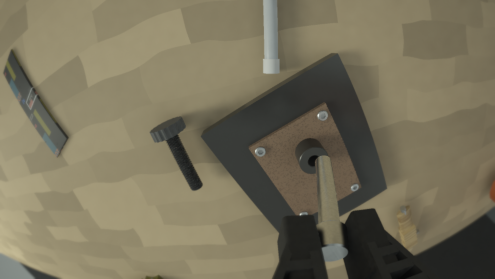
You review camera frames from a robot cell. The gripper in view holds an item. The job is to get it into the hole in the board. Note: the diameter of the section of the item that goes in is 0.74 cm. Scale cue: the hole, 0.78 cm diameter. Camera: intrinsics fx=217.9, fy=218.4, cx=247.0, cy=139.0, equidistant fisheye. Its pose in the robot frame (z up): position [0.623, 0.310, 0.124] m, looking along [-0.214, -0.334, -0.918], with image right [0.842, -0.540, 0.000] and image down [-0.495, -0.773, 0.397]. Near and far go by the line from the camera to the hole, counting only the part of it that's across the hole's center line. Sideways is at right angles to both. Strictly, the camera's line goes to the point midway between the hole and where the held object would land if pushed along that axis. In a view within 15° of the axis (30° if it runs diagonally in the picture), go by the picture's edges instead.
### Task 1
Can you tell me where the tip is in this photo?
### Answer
(323, 162)
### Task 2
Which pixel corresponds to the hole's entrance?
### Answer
(314, 161)
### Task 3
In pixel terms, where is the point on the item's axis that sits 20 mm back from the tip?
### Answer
(326, 194)
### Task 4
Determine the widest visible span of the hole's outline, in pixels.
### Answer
13 px
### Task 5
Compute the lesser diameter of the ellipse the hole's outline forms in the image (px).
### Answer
10 px
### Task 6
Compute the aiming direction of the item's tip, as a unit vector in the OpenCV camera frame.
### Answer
[0.20, -0.54, 0.82]
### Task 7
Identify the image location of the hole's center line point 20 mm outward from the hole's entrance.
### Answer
(324, 179)
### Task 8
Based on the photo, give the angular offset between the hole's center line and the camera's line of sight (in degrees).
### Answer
33.7°
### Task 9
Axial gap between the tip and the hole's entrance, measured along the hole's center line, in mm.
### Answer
31 mm
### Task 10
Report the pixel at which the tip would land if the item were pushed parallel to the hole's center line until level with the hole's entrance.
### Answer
(306, 135)
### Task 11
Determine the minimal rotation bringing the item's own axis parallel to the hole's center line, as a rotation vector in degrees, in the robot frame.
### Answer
[-2, 15, 0]
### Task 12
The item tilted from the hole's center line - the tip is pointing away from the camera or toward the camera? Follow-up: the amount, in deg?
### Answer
toward, 1.7°
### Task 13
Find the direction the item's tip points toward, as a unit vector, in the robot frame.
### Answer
[0.26, 0.04, -0.97]
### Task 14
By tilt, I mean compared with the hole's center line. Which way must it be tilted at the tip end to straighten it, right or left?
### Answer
left
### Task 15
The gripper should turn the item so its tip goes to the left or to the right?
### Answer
So the tip goes to the left.
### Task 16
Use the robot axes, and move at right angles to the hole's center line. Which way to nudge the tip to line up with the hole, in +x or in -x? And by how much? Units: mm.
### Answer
-x, 3 mm
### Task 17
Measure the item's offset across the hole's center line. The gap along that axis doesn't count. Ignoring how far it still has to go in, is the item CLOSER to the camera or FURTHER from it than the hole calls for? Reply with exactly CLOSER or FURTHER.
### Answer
CLOSER
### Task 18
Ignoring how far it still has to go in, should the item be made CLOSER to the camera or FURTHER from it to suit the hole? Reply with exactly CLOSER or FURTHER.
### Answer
FURTHER
